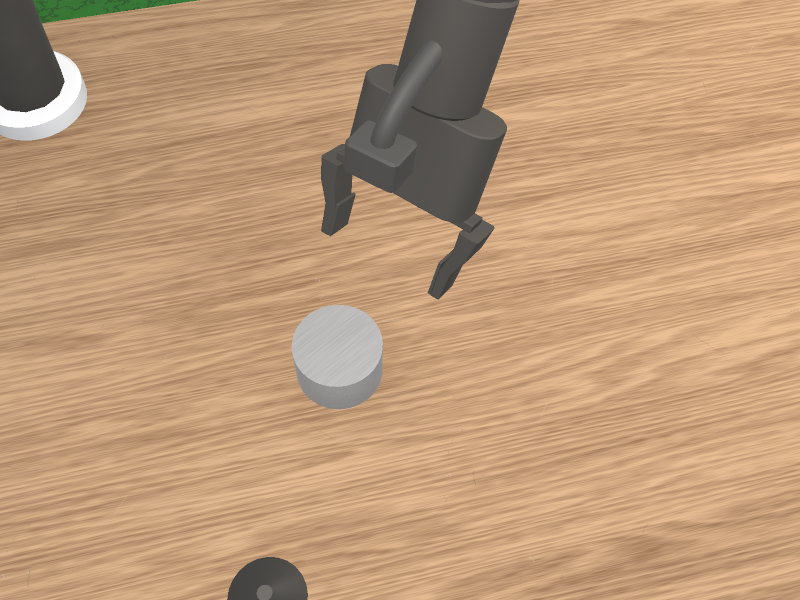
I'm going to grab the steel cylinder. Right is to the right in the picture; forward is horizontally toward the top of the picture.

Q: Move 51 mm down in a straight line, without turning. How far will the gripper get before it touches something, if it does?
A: All the way
